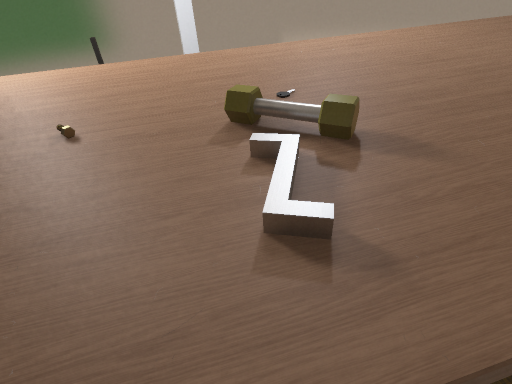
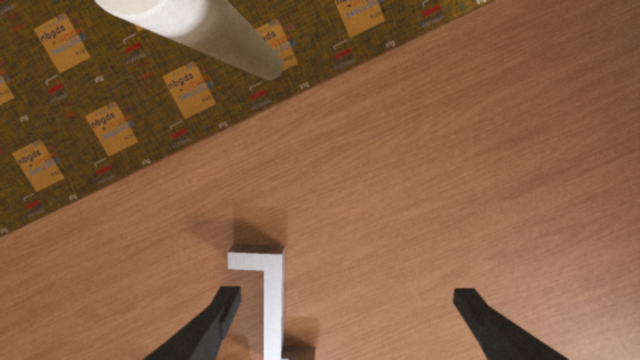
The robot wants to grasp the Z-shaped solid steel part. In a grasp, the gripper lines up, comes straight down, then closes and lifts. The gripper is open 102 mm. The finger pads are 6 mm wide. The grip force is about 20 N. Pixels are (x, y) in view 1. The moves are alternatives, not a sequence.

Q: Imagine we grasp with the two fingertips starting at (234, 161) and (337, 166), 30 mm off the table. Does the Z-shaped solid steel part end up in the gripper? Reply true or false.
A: false

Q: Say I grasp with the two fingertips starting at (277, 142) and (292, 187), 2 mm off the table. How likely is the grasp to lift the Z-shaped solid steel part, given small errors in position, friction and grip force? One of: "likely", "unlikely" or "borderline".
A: unlikely

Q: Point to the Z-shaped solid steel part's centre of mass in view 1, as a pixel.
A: (284, 176)

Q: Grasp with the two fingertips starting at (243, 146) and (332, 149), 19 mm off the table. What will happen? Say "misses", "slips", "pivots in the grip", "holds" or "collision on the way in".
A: pivots in the grip

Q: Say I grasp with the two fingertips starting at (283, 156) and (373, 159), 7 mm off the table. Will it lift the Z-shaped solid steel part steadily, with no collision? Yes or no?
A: No

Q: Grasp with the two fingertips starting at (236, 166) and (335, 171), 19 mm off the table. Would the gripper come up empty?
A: No.

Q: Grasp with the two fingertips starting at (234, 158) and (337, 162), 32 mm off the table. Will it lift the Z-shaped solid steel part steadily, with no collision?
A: No.

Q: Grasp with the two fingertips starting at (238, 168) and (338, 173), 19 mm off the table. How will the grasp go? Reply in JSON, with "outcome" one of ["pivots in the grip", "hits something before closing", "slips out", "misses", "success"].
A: {"outcome": "success"}

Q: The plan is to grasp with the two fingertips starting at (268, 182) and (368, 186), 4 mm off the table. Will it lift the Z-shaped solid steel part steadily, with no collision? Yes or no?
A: Yes

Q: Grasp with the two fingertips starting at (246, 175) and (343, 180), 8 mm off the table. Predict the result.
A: It's held firmly, and lifts cleanly.

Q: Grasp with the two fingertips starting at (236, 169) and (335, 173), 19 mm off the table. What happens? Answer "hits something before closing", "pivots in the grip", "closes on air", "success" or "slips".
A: success
